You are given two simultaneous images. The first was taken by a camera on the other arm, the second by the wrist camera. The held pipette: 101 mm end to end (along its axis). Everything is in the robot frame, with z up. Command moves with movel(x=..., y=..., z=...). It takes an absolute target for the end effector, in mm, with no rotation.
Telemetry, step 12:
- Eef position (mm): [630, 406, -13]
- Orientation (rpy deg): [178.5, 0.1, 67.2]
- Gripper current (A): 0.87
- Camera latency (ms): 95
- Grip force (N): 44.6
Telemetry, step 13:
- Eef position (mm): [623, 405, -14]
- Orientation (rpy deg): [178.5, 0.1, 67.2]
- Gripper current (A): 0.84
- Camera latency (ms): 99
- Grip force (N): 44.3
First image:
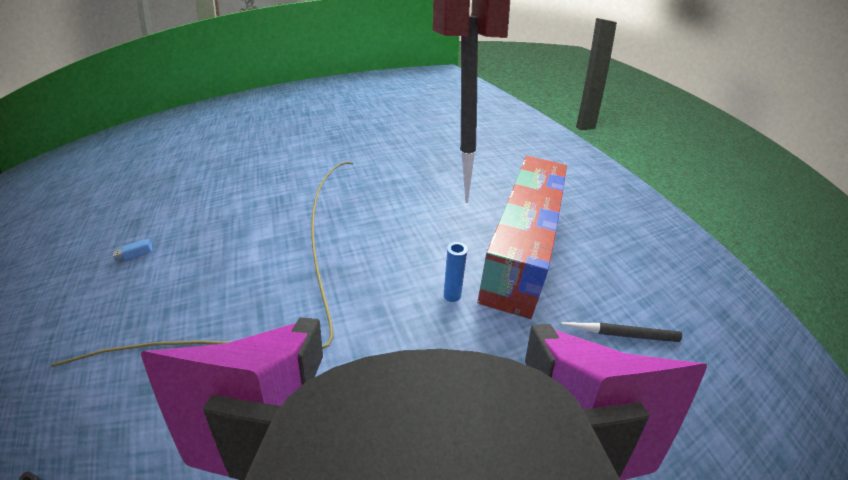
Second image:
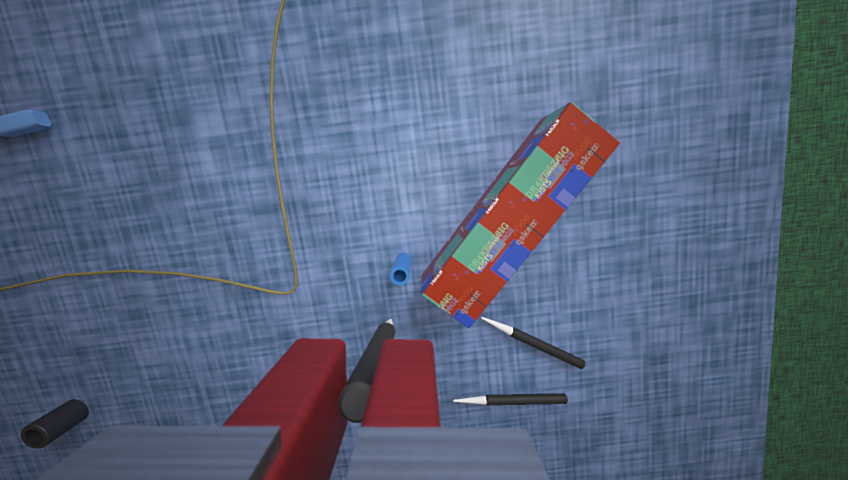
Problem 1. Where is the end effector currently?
[623, 405, -14]
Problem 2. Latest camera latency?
99 ms
